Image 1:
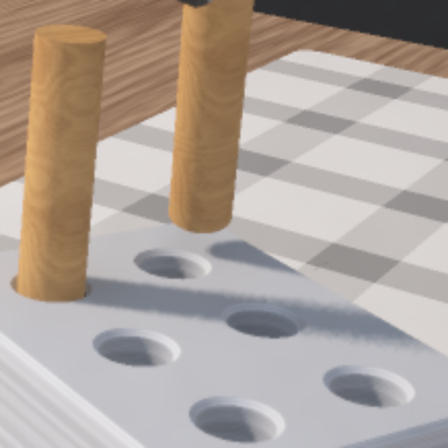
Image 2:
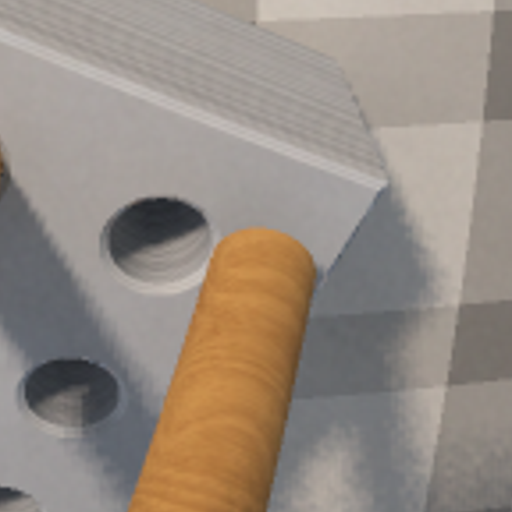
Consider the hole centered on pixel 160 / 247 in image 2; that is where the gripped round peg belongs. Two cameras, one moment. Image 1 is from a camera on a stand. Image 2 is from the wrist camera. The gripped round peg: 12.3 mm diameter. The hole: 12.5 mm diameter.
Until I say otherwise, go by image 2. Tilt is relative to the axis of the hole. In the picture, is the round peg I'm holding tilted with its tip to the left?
No

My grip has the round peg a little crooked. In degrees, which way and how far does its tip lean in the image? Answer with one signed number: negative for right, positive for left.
-16.2°

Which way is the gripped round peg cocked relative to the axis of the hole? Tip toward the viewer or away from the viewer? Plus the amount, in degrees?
Toward, 4.5°

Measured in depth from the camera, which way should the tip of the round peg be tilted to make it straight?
Away from the camera
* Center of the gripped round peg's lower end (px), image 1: x=200, y=214
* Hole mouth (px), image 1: x=172, y=263
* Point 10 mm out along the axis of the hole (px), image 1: x=177, y=213
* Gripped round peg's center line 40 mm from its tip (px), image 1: x=215, y=35
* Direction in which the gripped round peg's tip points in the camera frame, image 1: [-0.02, 0.83, 0.56]
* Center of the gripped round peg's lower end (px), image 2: x=263, y=269
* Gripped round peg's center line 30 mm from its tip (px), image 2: x=210, y=468
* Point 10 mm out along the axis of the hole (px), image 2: x=163, y=296
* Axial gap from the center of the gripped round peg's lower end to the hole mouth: 6 mm
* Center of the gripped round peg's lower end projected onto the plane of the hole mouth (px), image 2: x=256, y=238
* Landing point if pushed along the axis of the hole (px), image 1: x=196, y=245
